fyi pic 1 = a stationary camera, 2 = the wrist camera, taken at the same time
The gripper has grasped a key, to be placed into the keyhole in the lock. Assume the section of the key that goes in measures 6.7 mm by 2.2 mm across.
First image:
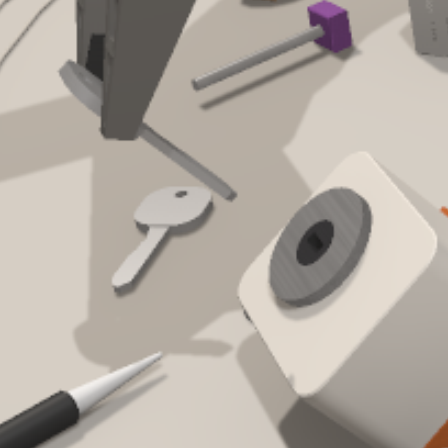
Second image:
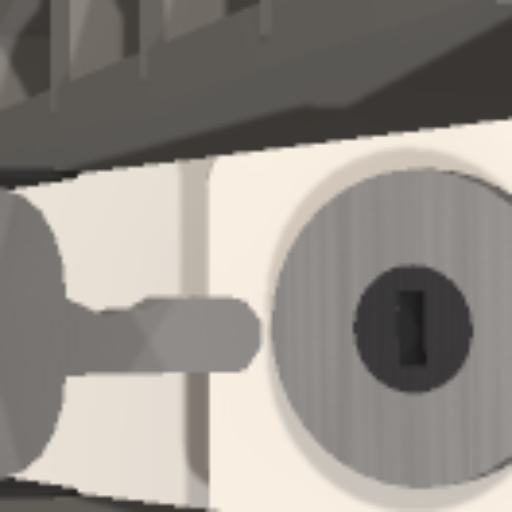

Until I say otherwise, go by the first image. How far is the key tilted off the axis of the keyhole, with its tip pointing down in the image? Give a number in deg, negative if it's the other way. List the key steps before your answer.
Tip at [233, 196]
50 mm back along its center line: [77, 81]
If it were straight, that would be at [79, 83]
The difference has a component of 0.0 px up in the image
At about 4.5 px/mm, that's 0.0 / 4.5 = 0.0 mm
Its rear end leans asin(0.0 / 50) = 0° that way
Answer: 0
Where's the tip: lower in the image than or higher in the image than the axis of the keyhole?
Lower
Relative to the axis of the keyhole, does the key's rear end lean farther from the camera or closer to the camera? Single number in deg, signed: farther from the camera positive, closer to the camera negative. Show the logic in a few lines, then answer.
If it were straight, the key would be seen about 60° from end-on
It's seen about 62° from end-on
Its rear end leans 62 - 60 = 2° farther from the camera, so its tip points closer to the camera
Answer: 2
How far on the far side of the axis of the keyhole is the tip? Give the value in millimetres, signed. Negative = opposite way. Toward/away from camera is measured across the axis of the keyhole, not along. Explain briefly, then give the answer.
The first image: tip at [233, 196], keyhole at [315, 242]
The second image: tip at [251, 333], keyhole at [412, 329]
Let g be the gap along the axis, d the offset away from the first image's camera, and s the offset downward in the first image
s ≈ 2.8 mm
In the first image it looks 22.3 mm out along the axis: 0.84 g + 0.54 d = 22.3
In the second image it looks -0.8 mm across the axis (down is positive): -1.0 d + 0.09 s = -0.8
Solving: g = 25.9 mm, d = 1.1 mm
Answer: 1.1
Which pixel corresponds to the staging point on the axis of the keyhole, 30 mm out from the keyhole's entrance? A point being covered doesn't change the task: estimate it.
[230, 179]
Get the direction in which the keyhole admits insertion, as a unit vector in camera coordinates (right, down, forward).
[0.64, 0.60, 0.48]
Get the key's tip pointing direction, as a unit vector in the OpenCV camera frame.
[0.66, 0.61, 0.45]
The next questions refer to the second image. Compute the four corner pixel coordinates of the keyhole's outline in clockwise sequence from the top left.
[398, 291], [425, 291], [426, 366], [399, 366]
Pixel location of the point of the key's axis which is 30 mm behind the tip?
[58, 333]
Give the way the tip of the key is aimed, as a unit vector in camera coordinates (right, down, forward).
[0.65, 0.00, 0.76]
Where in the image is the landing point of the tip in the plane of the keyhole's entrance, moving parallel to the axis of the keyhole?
[385, 323]
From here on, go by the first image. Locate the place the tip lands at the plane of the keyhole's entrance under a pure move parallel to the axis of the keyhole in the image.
[306, 250]
